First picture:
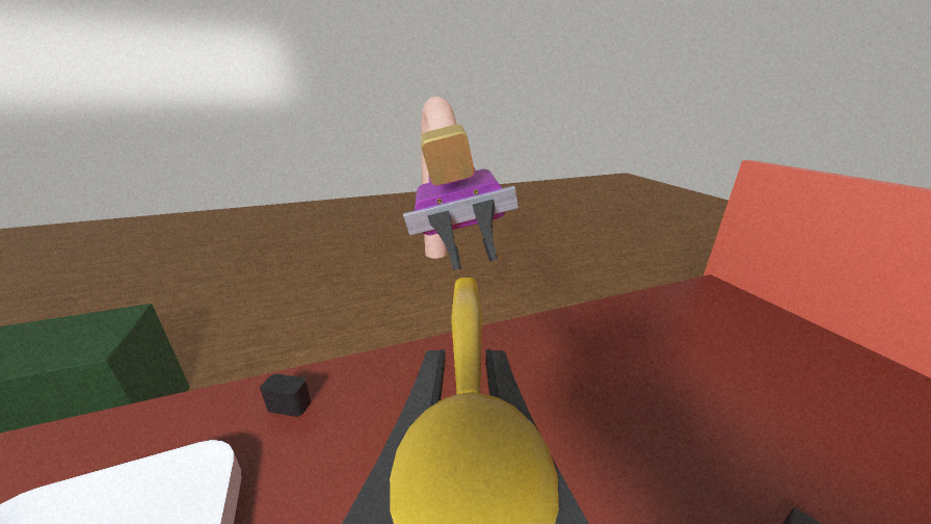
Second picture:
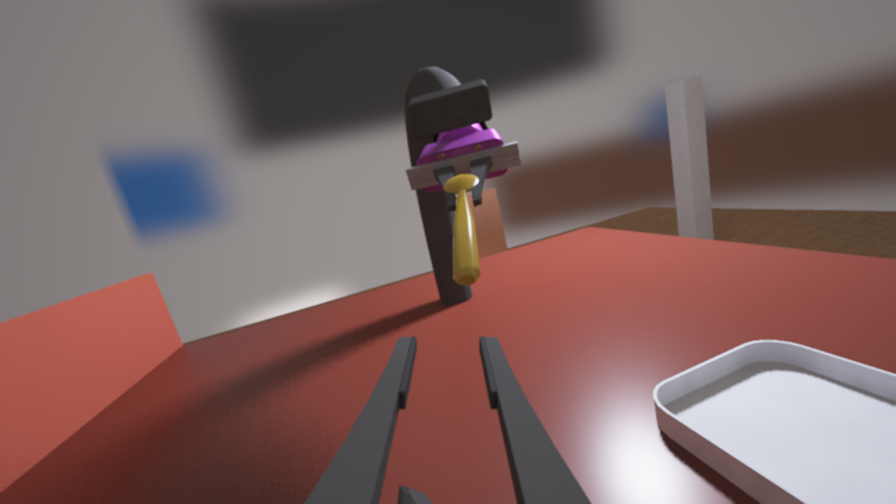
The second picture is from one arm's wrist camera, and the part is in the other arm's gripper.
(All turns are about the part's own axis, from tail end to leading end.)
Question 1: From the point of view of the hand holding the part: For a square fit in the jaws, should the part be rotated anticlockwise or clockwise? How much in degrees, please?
3° clockwise
